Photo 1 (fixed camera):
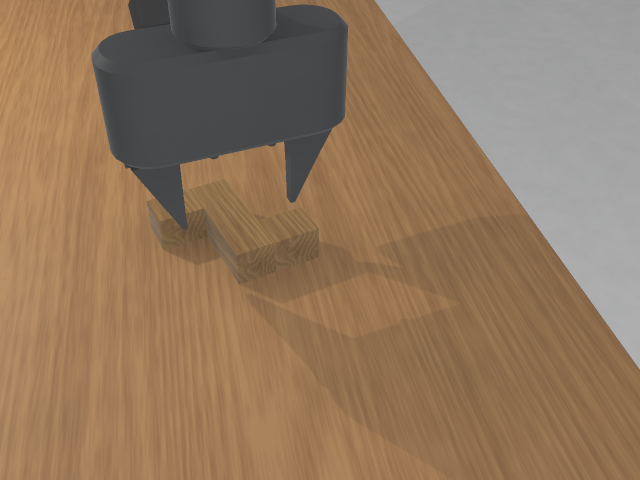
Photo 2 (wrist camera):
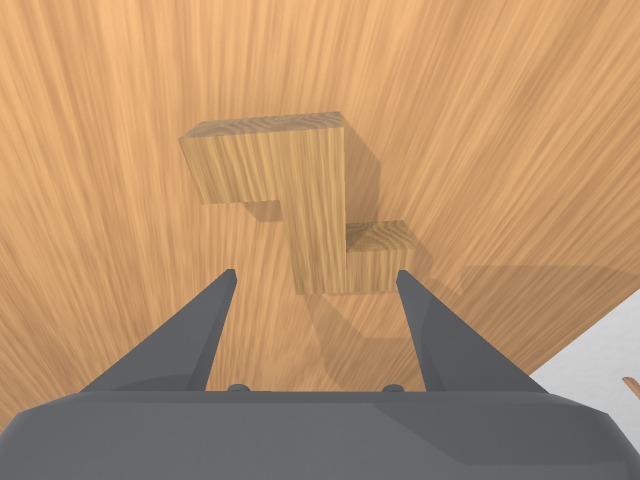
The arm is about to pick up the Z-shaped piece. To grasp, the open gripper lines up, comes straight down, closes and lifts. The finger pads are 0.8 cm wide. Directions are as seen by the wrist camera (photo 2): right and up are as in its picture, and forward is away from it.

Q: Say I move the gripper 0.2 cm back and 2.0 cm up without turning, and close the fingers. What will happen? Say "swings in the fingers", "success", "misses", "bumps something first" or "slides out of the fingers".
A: misses

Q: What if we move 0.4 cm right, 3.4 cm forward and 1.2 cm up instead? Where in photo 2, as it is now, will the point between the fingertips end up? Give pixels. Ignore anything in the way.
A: (324, 244)

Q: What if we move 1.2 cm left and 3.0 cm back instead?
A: (278, 287)

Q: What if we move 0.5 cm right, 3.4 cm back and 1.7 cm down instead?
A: (333, 345)

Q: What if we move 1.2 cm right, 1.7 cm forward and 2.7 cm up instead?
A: (342, 214)

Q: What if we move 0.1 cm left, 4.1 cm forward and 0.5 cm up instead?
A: (316, 257)

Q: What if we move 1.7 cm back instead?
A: (316, 281)

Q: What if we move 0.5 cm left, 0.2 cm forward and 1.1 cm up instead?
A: (305, 248)
